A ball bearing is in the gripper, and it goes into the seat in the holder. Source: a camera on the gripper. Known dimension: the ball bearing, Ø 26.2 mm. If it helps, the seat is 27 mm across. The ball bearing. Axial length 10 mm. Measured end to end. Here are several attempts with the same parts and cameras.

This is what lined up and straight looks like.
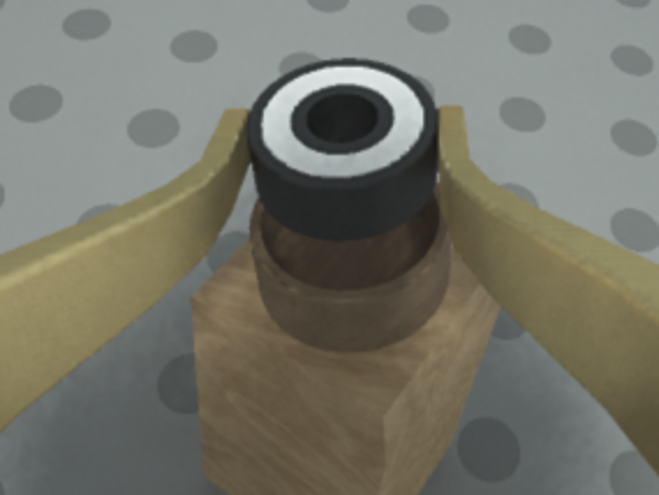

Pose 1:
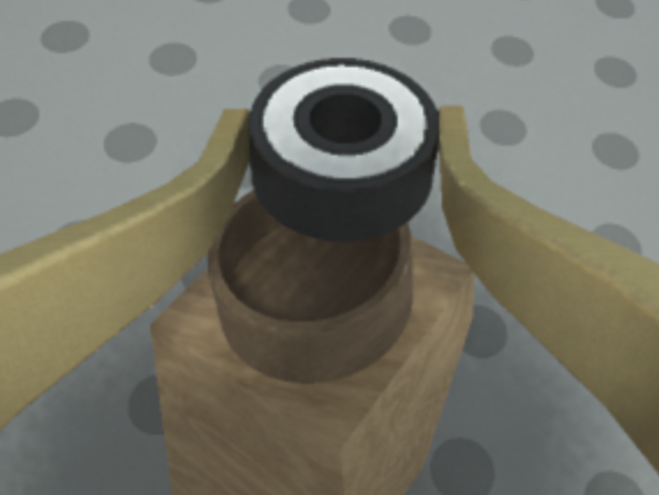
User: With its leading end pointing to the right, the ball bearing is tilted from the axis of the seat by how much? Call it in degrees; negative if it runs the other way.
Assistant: -5
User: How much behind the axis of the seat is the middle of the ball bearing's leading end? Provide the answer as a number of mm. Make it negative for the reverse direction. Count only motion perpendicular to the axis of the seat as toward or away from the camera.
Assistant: +3.0
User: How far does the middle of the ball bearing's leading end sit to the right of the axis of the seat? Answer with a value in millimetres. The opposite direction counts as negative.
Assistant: +5.8
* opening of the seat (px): (310, 243)

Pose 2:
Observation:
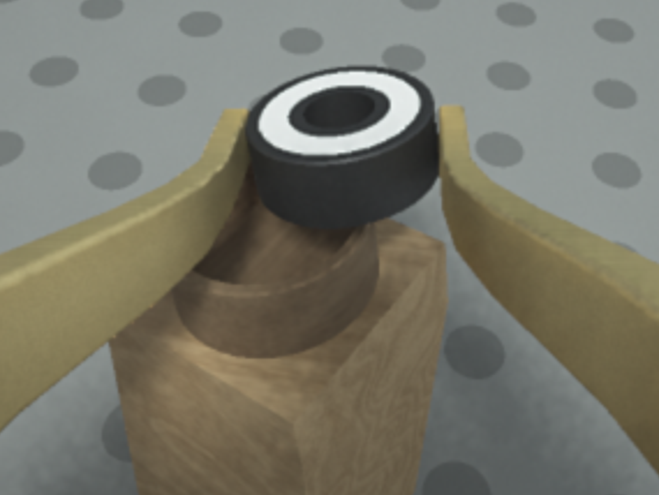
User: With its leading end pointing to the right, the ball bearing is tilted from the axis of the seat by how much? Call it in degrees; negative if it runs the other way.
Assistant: +2
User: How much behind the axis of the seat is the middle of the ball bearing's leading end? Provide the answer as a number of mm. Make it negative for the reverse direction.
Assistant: +1.4
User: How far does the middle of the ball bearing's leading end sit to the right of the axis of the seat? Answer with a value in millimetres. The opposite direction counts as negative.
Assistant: +12.5
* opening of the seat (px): (265, 212)

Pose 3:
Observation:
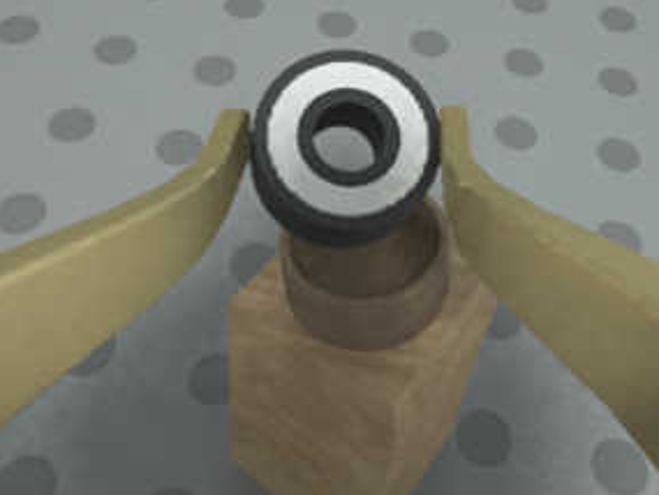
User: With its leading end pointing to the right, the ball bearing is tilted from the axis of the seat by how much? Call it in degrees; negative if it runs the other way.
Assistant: -9
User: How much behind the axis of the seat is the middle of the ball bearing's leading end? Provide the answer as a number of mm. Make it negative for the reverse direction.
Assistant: -11.4
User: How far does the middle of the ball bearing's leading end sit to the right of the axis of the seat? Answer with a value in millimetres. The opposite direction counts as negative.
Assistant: -2.9
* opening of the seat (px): (364, 235)

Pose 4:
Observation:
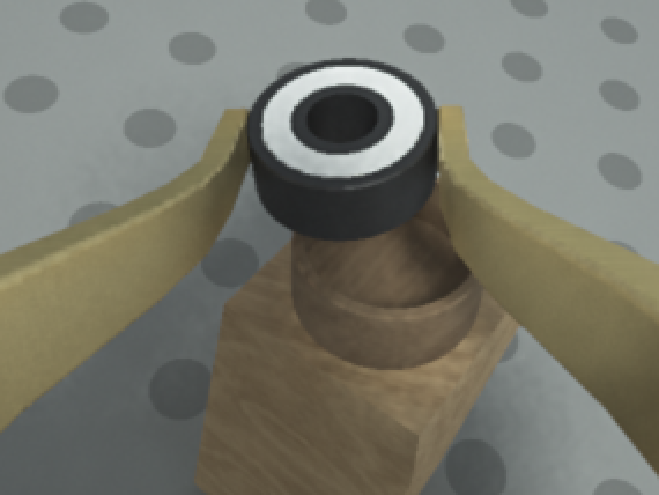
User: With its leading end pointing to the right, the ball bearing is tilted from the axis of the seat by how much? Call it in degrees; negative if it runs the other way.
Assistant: +6
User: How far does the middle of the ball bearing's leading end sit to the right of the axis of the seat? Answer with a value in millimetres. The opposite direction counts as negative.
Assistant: -7.5
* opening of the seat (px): (391, 234)

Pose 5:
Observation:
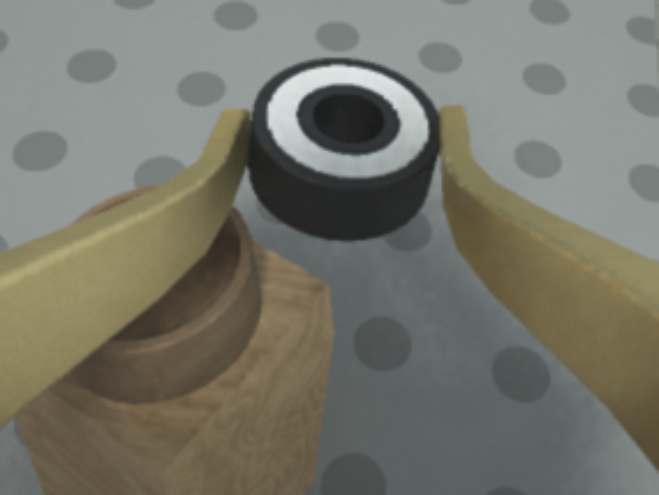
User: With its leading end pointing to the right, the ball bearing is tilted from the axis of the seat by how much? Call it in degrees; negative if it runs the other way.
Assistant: -10
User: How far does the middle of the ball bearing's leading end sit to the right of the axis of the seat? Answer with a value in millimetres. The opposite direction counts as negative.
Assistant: +29.1
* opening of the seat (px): (147, 260)

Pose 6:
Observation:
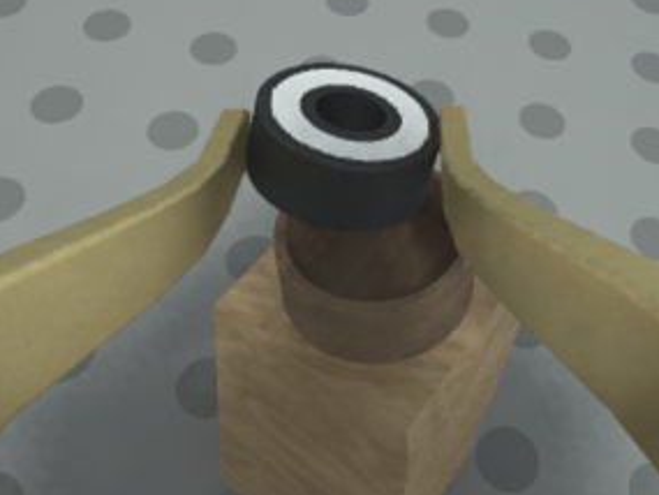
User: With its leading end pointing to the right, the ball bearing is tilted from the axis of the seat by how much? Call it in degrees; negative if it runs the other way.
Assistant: -15
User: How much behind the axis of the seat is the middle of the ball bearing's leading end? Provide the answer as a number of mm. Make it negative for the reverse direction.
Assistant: +1.0
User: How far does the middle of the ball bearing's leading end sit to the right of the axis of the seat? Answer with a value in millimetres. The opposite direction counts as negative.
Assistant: -4.9
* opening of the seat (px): (374, 226)

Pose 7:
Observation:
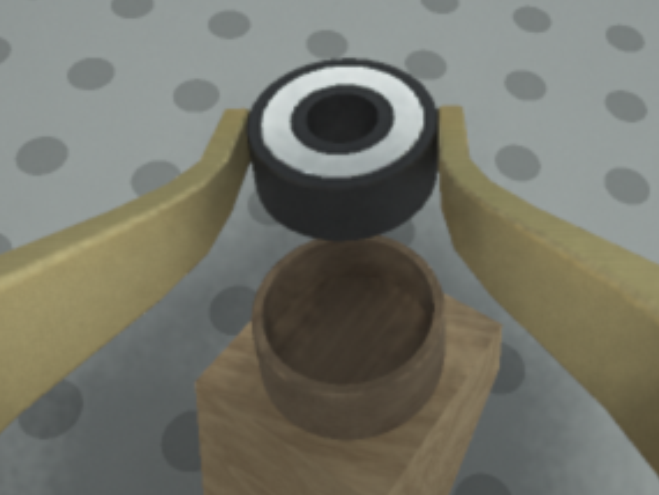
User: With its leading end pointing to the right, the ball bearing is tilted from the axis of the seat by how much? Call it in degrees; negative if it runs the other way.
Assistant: 0
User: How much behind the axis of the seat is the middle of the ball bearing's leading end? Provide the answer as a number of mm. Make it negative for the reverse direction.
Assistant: +4.7
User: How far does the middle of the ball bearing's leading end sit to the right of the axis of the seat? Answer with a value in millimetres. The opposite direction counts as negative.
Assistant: +1.5
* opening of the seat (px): (348, 306)
